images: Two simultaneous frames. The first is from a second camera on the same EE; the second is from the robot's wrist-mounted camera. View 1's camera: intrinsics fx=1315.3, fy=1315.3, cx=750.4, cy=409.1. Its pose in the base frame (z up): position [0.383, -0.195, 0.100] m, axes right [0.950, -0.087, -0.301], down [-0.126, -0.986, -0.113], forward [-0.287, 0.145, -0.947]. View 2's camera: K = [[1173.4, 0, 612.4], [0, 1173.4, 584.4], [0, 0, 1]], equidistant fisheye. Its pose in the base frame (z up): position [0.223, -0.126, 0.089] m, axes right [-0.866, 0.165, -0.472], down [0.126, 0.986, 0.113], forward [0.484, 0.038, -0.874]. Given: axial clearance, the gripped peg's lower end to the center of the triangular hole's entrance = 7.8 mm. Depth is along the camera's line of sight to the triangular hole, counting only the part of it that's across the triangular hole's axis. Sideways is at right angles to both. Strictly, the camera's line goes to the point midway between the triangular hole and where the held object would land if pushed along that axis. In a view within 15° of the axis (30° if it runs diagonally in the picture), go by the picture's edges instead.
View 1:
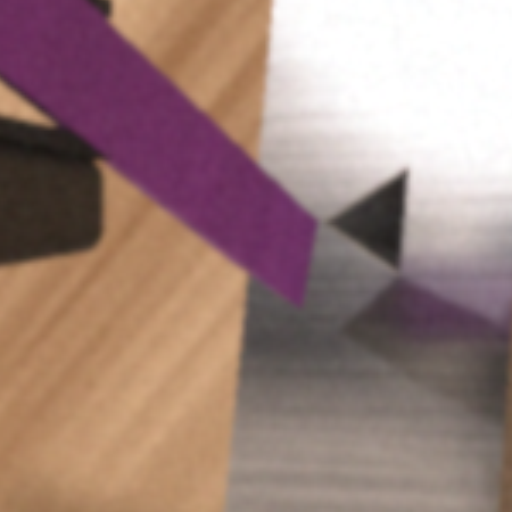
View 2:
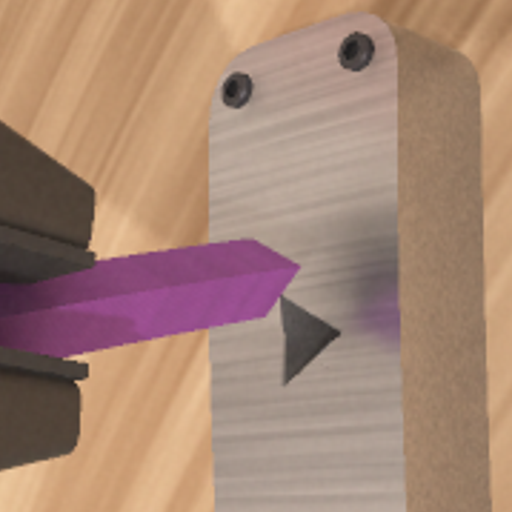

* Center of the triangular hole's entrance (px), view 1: (376, 220)
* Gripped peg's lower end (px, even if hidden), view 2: (276, 273)
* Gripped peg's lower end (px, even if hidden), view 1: (287, 266)
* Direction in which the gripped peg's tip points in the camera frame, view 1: [0.14, 0.29, 0.95]
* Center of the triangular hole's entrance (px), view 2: (301, 338)
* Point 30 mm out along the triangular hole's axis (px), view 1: (153, 123)
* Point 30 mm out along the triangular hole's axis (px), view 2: (91, 325)
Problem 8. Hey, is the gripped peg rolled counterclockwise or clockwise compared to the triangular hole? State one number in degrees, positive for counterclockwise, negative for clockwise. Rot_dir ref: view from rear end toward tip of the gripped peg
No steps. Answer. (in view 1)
1.2
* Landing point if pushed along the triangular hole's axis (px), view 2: (324, 279)
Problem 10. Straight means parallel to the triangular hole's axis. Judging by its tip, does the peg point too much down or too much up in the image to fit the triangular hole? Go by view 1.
down
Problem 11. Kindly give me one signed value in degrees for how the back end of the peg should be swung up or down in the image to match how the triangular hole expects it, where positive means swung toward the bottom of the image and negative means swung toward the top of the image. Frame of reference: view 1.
+13.1°
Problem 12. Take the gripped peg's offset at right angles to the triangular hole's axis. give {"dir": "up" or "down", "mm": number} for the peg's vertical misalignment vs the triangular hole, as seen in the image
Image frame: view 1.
{"dir": "down", "mm": 7.2}
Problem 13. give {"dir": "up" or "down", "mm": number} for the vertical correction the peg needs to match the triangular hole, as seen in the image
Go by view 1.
{"dir": "up", "mm": 7.2}
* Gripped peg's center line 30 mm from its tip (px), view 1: (88, 100)
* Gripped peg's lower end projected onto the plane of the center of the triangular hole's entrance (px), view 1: (337, 283)
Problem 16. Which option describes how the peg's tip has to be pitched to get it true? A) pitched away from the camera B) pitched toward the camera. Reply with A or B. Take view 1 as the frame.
B
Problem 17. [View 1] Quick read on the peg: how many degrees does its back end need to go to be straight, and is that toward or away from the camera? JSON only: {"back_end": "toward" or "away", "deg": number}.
{"back_end": "away", "deg": 4.8}
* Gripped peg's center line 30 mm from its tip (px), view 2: (28, 316)
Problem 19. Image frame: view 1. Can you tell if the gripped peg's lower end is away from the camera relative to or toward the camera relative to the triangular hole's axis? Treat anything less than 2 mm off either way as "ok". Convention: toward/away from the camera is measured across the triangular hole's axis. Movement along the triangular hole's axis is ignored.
ok
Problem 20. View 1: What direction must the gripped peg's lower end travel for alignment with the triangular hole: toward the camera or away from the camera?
Toward
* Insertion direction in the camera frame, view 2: [0.47, -0.11, 0.87]
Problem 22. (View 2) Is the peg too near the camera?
Yes
